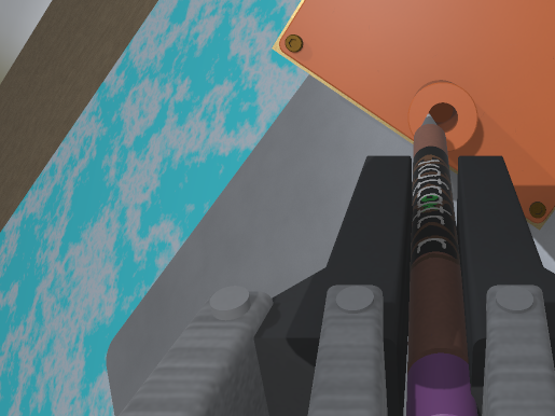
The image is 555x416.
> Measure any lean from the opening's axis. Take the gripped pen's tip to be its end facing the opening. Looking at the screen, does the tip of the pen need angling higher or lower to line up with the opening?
Lower
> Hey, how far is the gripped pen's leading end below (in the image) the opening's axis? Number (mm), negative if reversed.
-1.4
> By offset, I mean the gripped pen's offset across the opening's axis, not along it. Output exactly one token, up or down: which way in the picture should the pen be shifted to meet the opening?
down
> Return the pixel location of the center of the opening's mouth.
[442, 117]
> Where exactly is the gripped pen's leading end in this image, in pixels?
[428, 115]
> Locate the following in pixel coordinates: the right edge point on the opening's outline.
[458, 117]
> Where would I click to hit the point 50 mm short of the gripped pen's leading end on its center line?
[431, 186]
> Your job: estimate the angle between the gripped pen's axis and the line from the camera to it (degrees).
19°
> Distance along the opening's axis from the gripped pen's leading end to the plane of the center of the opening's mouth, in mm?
Unclear when looking along the axis: probably 0 to 15 mm. A look from the side would settle it.
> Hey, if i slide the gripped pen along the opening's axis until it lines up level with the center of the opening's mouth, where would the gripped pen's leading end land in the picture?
[428, 113]
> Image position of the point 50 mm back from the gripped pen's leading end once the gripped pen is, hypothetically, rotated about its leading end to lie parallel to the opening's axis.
[429, 132]
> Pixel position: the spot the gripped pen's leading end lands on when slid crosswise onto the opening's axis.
[443, 119]
